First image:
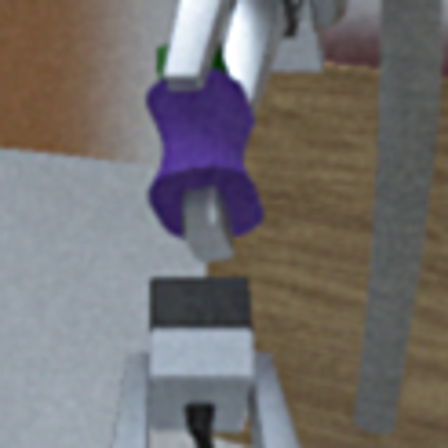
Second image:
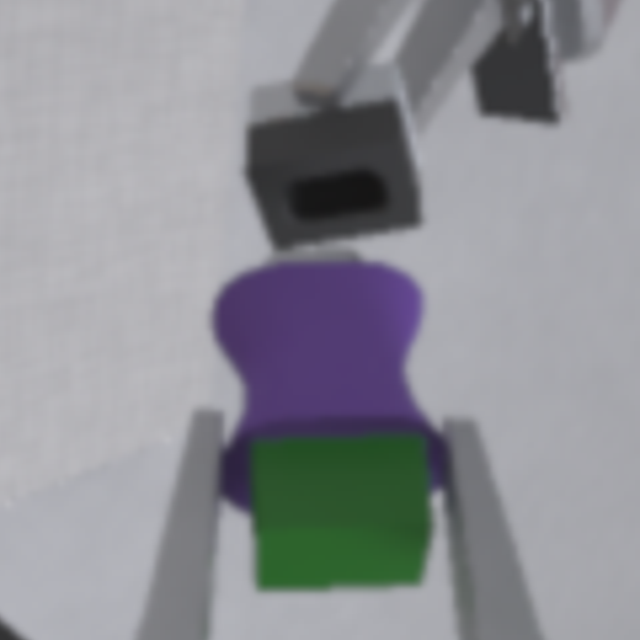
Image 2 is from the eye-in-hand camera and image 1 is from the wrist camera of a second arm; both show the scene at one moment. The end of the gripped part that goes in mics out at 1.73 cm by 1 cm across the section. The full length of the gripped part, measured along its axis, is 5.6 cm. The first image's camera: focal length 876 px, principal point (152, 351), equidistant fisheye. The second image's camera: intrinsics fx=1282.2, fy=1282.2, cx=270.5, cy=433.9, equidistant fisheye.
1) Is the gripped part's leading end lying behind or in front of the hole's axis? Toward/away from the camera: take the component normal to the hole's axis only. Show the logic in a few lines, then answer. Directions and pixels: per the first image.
The first image: tip at (208, 245), hole at (197, 311)
The second image: tip at (312, 269), hole at (335, 198)
Let g be the gap along the axis, d the offset away from the first image's camera, and s the offset to the right in the first image
s ≈ 3.3 mm
In the first image it looks 15.9 mm out along the axis: 0.87 g - 0.5 d = 15.9
In the second image it looks -3.9 mm across the axis (right is positive): -0.99 d - 0.14 s = -3.9
Solving: g = 20.3 mm, d = 3.5 mm
Answer: Behind
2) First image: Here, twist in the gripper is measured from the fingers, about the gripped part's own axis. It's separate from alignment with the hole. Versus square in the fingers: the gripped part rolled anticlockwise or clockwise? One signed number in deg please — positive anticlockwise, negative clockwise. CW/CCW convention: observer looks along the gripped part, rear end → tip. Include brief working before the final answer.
Across its tip, its midline runs from (189, 248) to (228, 242)
Square in the fingers, that would run from (189, 248) to (228, 242)
So it's rolled about 0°
Answer: 0
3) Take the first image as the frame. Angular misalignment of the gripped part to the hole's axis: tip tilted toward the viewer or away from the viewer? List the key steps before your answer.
Tip at (208, 245)
30 mm back along its center line: (203, 145)
If it were straight, that would be at (204, 150)
The difference has a component of 5.9 px toward the viewer
At about 2.49 px/mm, that's 5.9 / 2.49 = 2.4 mm
Its rear end leans asin(2.4 / 30) = 5° that way, so its tip points away from the viewer
Answer: Away
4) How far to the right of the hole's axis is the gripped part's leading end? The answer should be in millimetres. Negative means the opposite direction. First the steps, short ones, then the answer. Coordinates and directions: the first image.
Tip at (208, 245), hole at (197, 311)
Gap along the axis ≈ 20.4 mm
Pushed straight in, it lands at (211, 318)
Its miss has a component of 14.6 px to the right
Scale that way ≈ 4.39 px/mm
Offset = 14.6 / 4.39 = 3.3 mm
Answer: 3.3
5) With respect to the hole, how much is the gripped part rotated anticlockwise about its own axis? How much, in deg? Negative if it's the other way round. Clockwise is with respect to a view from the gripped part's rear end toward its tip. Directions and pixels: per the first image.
-16
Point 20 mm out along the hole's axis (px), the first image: (194, 238)
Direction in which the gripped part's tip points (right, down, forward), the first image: [0.02, 0.92, -0.39]
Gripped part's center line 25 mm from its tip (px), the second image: (325, 386)
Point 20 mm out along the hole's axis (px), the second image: (336, 279)
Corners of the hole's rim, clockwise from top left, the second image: (278, 185), (378, 168), (390, 211), (293, 227)
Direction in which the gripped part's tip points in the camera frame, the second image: [-0.06, -0.80, 0.60]
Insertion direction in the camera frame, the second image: [0.02, -0.80, 0.60]
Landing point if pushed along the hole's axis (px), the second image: (312, 187)
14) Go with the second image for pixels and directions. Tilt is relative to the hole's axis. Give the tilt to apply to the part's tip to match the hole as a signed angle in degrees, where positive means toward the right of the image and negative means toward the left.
+5°
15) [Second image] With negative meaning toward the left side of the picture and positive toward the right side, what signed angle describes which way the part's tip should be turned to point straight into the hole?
+5°
